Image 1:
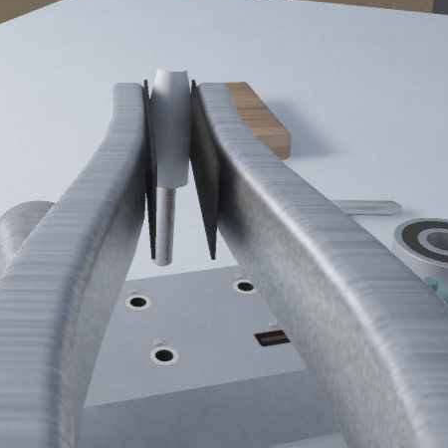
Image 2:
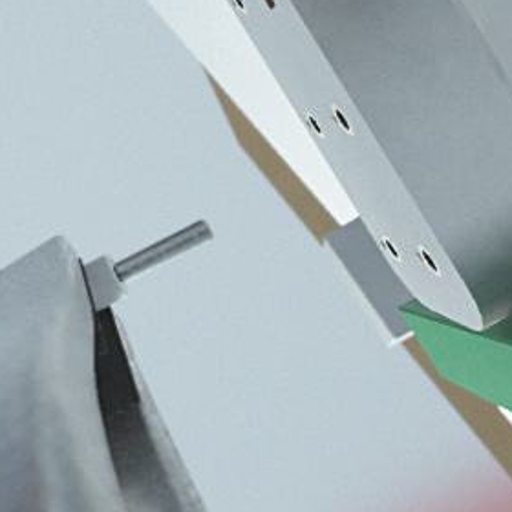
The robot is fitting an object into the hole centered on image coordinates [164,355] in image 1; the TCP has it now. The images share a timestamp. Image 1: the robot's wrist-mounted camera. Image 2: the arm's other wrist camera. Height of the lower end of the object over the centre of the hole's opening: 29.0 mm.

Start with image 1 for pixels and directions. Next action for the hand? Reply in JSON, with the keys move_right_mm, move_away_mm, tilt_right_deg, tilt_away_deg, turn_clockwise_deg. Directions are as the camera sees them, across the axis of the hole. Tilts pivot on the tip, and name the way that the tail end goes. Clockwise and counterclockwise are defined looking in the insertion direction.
{"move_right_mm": 0.9, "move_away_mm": 8.0, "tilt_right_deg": -2, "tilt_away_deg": -6, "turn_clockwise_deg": 0}

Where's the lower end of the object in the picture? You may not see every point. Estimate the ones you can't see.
x=162, y=263

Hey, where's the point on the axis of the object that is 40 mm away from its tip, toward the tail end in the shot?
x=172, y=74

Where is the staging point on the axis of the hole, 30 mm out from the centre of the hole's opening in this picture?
x=167, y=239

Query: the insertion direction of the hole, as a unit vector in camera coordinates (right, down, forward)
[0.01, 0.94, 0.33]

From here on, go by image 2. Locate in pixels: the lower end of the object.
x=209, y=227

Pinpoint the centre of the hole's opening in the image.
x=342, y=119

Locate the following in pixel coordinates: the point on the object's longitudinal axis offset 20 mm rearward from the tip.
x=107, y=279

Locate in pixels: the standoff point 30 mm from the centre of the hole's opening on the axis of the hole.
x=191, y=211

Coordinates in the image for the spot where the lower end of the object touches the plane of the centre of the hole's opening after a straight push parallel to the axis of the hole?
x=364, y=134

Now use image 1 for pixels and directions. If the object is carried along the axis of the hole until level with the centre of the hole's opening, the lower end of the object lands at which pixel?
x=159, y=379
